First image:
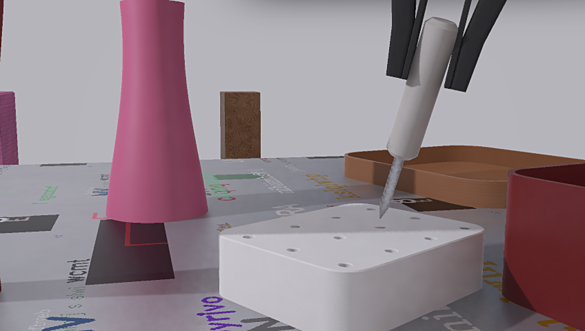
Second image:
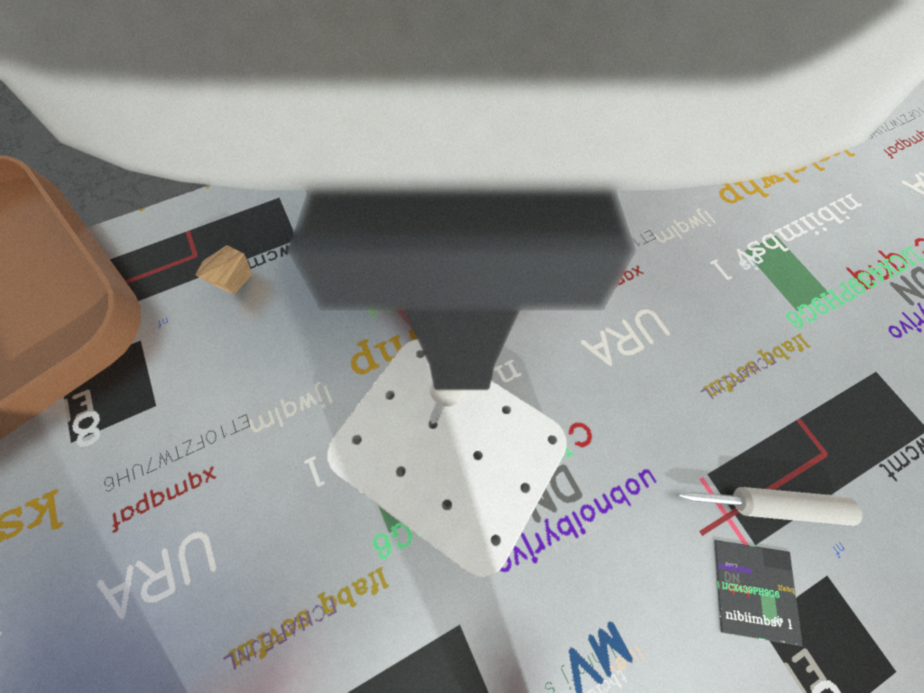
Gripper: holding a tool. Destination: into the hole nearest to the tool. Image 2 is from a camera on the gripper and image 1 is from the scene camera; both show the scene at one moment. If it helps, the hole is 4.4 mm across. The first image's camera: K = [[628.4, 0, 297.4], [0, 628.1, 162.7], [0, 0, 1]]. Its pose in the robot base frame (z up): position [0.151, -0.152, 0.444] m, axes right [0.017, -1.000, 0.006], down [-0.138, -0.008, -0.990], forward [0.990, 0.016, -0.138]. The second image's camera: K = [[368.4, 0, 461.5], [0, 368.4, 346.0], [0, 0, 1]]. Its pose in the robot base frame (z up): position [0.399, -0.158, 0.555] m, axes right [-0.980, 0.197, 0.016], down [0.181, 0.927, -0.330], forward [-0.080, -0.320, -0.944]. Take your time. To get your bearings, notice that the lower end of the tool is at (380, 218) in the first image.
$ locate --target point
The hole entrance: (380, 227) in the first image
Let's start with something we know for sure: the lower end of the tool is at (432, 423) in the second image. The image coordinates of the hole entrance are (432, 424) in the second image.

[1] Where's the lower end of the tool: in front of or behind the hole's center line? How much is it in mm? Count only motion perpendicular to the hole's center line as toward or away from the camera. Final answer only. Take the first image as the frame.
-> 0 mm
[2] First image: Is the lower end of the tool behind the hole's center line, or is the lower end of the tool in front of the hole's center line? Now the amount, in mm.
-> 0 mm
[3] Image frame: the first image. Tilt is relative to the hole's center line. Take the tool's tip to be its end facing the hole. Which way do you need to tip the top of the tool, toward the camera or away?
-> away
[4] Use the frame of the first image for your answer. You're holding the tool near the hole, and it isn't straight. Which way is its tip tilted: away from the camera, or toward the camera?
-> away
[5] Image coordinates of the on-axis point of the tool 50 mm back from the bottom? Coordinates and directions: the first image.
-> (416, 105)
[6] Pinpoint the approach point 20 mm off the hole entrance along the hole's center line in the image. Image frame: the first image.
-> (381, 179)
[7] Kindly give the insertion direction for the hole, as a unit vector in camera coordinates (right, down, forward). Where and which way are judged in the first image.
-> [-0.01, 0.99, 0.14]
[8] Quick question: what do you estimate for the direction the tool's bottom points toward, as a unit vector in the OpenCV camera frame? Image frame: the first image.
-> [-0.22, 0.89, 0.40]
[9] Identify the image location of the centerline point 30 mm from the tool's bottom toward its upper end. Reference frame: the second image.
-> (445, 392)
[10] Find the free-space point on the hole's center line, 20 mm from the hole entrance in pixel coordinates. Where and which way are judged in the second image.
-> (429, 418)
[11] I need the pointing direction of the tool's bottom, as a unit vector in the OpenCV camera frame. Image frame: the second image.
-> [-0.24, 0.56, 0.79]
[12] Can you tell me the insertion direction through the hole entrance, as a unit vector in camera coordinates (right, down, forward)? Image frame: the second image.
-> [-0.02, 0.33, 0.94]
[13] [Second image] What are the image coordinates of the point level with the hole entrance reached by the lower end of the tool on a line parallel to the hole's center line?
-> (432, 424)
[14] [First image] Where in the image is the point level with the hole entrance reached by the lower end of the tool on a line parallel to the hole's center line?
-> (380, 227)
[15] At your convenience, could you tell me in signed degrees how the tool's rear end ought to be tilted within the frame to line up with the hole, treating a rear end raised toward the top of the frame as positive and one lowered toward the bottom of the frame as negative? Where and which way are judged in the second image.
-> -16°
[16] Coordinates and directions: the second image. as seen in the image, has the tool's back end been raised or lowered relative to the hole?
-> it's been raised.
